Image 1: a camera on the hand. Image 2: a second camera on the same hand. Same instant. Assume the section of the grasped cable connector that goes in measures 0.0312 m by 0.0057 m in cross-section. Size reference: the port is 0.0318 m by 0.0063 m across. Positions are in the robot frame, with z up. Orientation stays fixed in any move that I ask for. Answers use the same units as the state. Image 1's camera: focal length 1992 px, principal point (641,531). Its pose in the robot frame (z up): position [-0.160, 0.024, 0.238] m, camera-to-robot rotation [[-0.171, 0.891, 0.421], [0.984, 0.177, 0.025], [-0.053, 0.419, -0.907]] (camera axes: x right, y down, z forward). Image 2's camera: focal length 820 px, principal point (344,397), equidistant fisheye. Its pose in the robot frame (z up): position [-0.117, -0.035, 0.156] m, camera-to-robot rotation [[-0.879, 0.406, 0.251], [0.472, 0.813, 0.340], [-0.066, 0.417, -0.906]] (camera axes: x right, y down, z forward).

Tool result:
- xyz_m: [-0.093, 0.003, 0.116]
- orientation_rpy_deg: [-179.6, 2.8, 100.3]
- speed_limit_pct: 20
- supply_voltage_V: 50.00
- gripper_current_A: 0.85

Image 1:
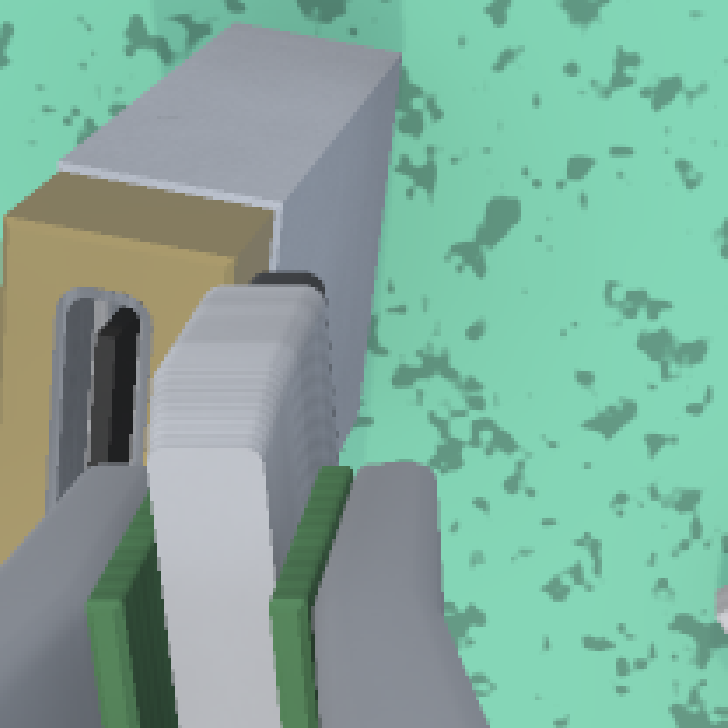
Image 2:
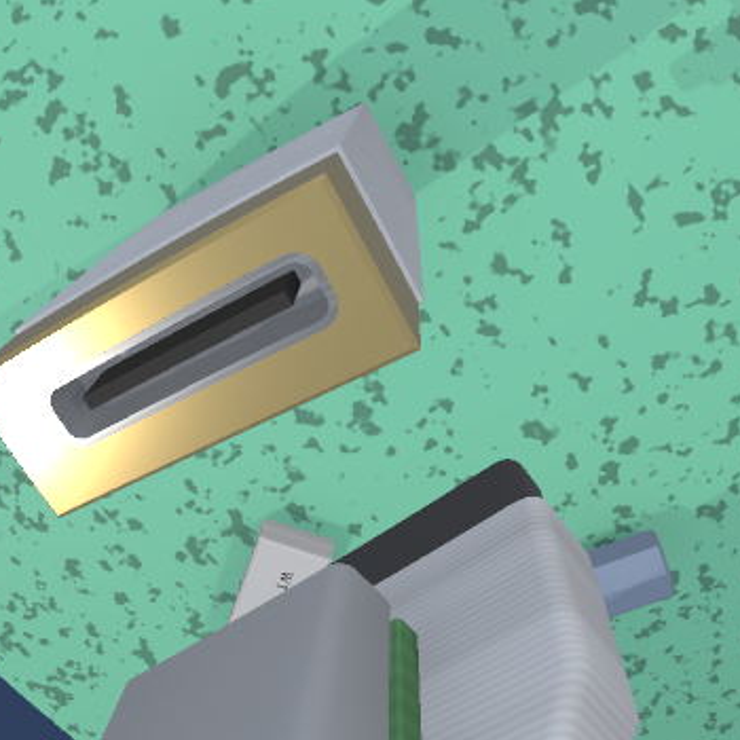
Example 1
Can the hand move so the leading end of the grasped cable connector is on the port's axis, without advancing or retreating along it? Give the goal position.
[-0.081, -0.017, 0.116]

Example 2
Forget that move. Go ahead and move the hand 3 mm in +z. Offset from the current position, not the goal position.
[0.000, 0.000, 0.003]
